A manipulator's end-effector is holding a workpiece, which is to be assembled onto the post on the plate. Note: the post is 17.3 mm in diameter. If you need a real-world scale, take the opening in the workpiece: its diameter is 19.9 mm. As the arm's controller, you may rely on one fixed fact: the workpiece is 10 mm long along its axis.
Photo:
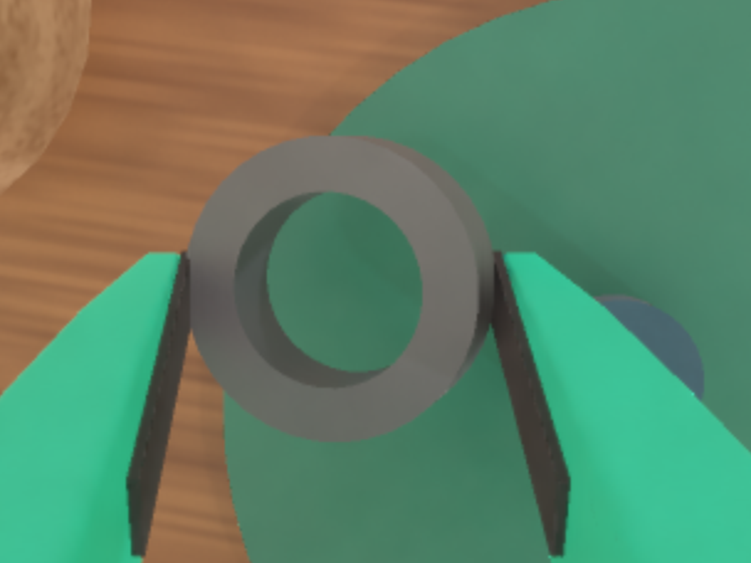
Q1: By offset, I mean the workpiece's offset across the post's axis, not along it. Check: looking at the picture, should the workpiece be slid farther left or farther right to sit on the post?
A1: Farther right

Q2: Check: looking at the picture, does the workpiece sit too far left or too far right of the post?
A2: Too far left

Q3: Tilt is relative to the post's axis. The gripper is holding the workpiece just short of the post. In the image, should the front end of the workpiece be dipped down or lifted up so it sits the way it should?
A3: down

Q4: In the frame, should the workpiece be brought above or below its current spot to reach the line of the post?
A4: Below

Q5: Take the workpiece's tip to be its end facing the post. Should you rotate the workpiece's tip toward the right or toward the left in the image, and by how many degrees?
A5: Toward the left, 8°
